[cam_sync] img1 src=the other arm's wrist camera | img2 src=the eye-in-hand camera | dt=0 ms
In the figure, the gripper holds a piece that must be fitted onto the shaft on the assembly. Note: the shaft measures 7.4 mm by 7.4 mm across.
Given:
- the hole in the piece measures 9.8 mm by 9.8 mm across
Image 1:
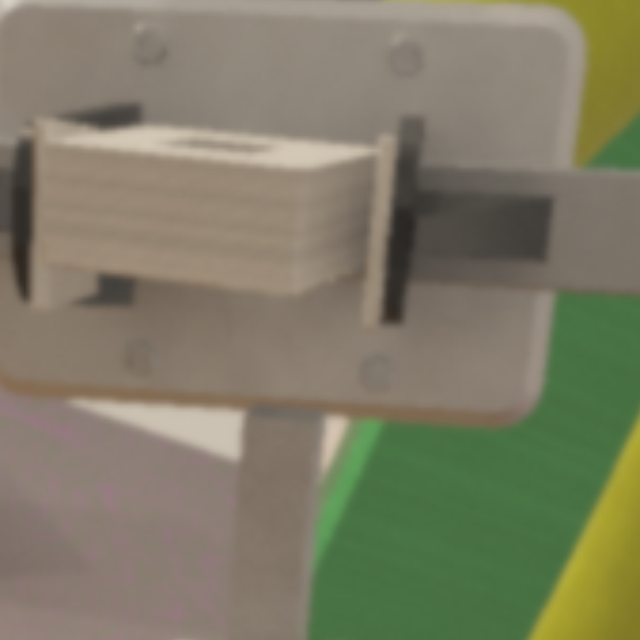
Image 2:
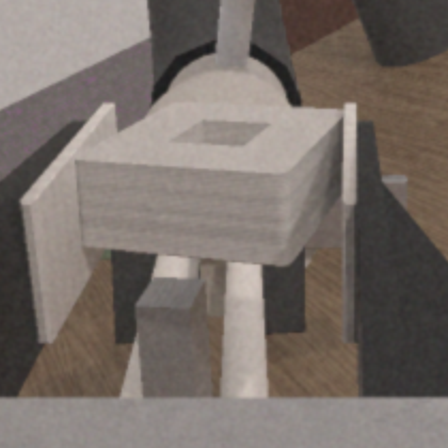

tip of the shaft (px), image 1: (285, 413)
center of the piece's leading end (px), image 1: (212, 263)
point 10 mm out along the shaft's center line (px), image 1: (293, 308)
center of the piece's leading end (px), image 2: (226, 213)
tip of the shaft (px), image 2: (171, 292)
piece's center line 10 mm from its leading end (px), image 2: (222, 138)
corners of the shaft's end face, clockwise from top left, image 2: (154, 276), (205, 279), (189, 308), (134, 305)
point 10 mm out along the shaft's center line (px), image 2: (166, 224)
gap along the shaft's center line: 13.3 mm
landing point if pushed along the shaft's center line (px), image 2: (231, 305)
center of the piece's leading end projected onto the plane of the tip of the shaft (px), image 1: (204, 400)
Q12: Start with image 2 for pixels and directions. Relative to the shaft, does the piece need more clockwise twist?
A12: No.
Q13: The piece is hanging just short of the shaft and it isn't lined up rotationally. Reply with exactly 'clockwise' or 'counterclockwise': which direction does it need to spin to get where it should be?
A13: counterclockwise
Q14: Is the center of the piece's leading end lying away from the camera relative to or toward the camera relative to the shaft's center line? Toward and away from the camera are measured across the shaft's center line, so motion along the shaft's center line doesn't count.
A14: toward
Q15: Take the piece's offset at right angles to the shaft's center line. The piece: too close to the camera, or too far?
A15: Too close
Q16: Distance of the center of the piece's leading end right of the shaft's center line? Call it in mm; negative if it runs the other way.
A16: 7.7
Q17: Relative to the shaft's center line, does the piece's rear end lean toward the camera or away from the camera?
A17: away
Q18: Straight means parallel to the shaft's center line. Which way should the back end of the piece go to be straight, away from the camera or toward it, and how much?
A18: Toward the camera, 3 degrees.
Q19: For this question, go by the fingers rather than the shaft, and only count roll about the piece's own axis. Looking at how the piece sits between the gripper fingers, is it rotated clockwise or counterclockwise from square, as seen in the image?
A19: Clockwise
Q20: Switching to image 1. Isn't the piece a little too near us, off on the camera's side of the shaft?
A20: No
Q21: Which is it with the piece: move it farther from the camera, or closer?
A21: Move it closer to the camera, 4.1 mm.
